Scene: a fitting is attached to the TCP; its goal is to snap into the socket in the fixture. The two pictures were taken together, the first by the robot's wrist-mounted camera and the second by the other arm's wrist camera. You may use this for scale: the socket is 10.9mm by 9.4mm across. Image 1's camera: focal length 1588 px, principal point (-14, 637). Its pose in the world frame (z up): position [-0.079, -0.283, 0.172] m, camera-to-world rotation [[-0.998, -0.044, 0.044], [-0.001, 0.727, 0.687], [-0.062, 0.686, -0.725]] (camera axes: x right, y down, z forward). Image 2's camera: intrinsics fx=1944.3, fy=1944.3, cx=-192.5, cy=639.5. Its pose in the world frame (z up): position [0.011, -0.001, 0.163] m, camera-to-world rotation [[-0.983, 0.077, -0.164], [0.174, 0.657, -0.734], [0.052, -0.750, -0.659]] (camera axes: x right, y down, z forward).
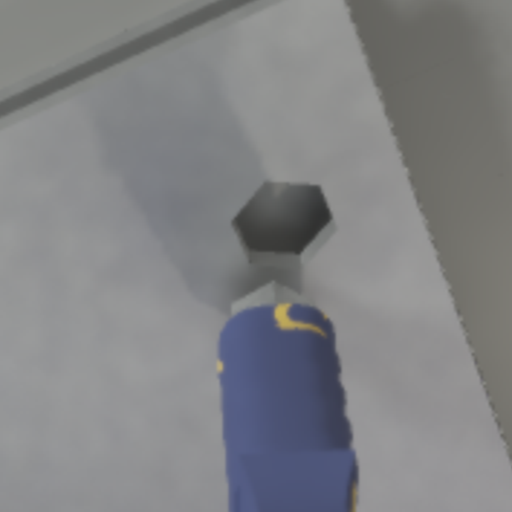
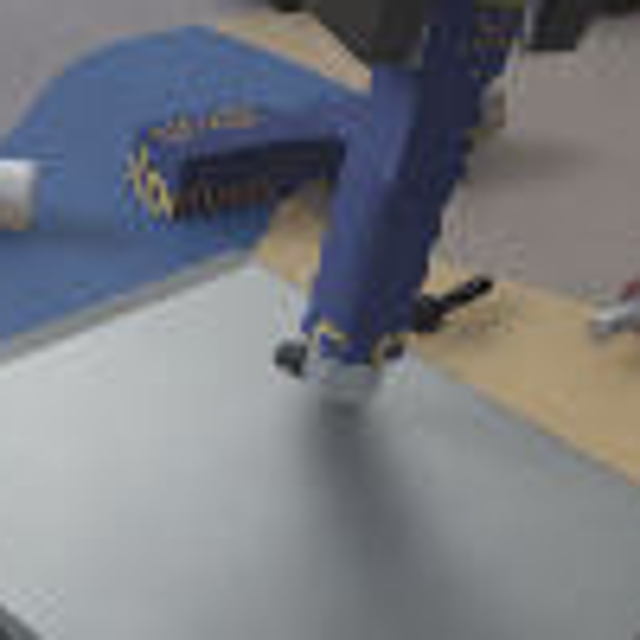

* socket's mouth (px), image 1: (284, 225)
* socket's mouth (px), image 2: (310, 360)
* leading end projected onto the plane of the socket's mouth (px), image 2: (335, 401)

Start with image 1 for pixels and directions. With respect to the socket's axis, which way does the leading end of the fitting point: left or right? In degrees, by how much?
0°
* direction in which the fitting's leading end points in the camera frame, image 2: [-0.05, 0.75, 0.66]
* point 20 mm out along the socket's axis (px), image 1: (300, 333)

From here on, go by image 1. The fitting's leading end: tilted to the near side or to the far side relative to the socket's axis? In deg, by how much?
0°
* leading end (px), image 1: (271, 320)

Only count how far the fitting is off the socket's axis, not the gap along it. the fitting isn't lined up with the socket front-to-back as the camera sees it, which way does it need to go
forward, toward the camera

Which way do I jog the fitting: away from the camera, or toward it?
toward
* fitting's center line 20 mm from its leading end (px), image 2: (378, 245)

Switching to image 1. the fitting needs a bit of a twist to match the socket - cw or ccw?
ccw

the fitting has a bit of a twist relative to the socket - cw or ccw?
cw
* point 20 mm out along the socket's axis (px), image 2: (345, 226)
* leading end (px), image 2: (340, 383)
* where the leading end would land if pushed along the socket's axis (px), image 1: (270, 306)
